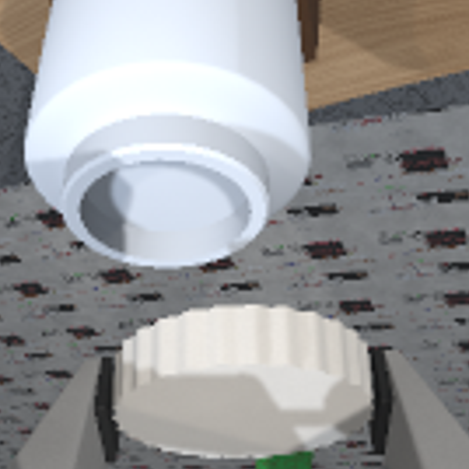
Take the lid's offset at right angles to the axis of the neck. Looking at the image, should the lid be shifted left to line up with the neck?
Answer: Yes

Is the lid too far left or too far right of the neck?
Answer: right
